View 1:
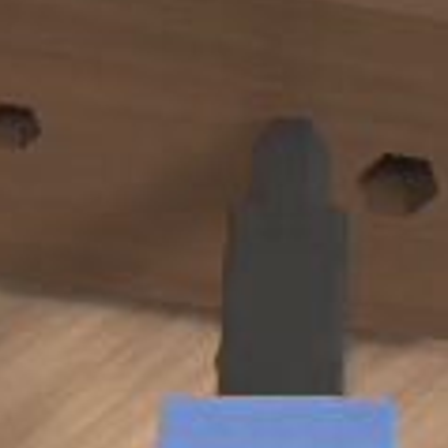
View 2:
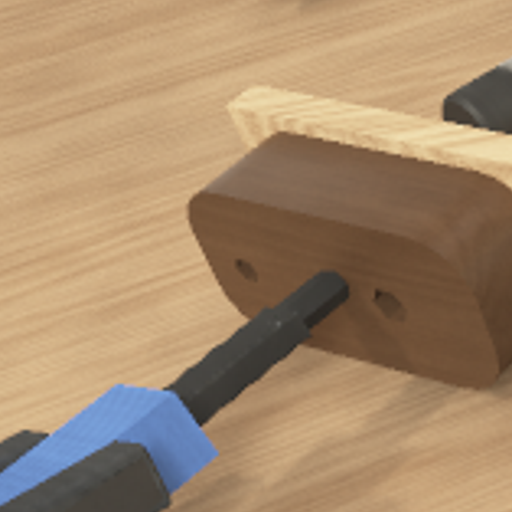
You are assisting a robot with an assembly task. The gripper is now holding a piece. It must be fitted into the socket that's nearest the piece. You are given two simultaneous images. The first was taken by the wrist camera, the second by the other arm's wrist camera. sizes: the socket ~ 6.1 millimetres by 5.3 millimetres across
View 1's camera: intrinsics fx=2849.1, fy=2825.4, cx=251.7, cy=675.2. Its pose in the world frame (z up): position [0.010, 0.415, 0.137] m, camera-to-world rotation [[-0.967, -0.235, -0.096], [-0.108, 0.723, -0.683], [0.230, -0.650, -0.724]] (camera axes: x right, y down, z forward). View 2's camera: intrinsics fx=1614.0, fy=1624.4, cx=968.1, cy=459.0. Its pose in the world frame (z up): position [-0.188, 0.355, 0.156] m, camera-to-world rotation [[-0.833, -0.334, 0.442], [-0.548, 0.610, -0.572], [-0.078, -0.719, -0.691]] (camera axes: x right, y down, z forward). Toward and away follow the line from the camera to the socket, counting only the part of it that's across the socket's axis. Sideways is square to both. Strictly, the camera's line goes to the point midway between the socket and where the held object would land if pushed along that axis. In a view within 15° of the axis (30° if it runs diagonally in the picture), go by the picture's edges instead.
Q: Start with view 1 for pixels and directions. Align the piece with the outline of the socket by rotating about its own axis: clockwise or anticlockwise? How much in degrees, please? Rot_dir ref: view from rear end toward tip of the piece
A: clockwise, 14°

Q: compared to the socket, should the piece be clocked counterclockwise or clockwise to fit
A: clockwise

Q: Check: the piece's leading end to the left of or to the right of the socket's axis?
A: left

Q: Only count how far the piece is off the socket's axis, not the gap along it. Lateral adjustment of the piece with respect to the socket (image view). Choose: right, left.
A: Right

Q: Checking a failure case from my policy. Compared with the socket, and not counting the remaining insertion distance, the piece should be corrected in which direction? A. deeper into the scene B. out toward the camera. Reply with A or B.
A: A

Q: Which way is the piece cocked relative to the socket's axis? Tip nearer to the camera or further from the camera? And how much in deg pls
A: further, 1°

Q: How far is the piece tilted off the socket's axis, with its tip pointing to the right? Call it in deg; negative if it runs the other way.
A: 5

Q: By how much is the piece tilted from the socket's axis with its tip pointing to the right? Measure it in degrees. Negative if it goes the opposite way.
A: 5

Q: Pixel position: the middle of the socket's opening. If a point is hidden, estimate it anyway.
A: (397, 186)

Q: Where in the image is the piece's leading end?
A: (290, 142)

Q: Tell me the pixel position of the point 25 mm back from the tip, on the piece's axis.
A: (279, 390)

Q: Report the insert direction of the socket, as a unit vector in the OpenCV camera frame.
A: [-0.05, -0.75, 0.66]

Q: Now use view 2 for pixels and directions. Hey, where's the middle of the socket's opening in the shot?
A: (390, 306)

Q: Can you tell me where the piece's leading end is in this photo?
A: (337, 282)

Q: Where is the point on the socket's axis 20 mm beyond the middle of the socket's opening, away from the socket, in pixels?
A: (297, 395)

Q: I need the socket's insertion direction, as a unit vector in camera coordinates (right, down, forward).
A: [0.40, -0.66, 0.64]

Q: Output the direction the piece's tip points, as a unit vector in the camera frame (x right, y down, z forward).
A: [0.48, -0.64, 0.60]

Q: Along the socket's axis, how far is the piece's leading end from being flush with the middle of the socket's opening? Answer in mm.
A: 0 mm

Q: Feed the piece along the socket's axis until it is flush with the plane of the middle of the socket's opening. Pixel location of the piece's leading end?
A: (339, 280)

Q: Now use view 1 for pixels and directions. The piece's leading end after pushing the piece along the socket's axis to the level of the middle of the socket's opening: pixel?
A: (290, 139)

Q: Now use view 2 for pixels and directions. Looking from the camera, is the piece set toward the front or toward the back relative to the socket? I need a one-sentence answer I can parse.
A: It is set toward the back.
